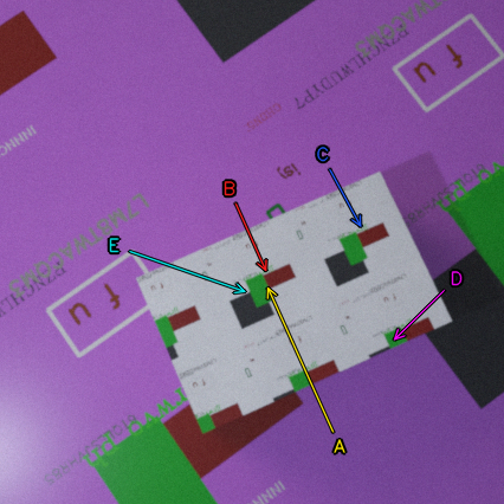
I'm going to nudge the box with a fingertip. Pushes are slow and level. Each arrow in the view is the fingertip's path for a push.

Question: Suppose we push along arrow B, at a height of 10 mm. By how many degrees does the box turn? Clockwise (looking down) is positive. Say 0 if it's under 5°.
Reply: 0
